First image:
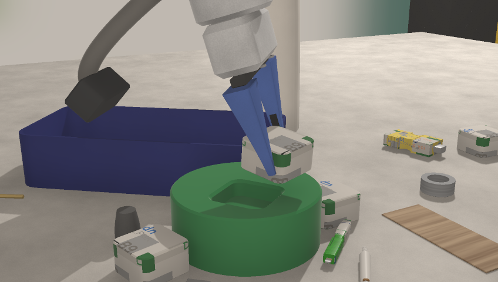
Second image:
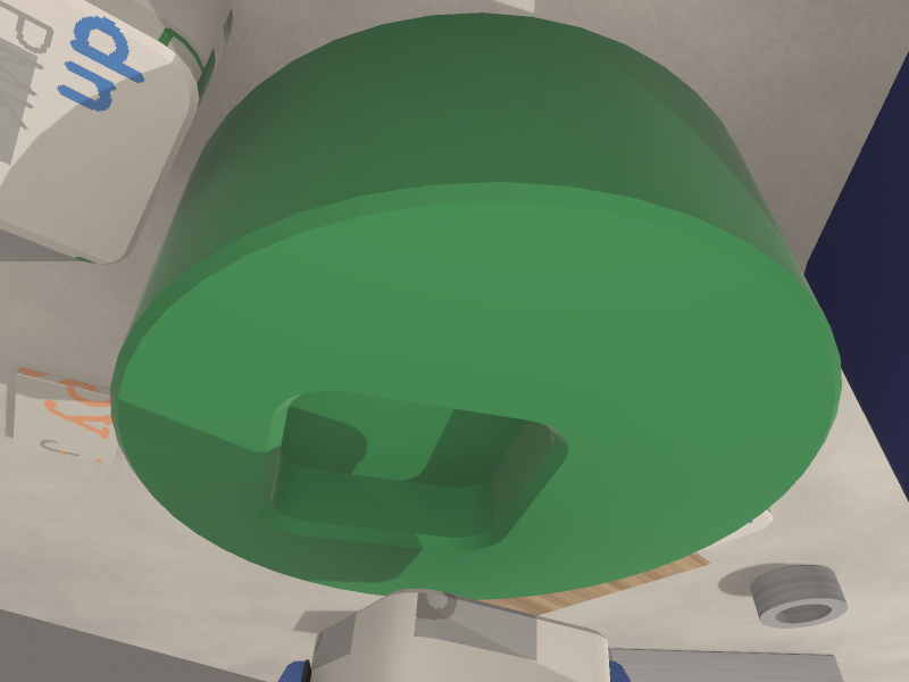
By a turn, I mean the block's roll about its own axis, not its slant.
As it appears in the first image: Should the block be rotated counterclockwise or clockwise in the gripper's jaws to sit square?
Counterclockwise
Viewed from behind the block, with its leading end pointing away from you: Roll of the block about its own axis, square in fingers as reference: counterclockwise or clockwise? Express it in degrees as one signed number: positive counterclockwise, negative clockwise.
-30
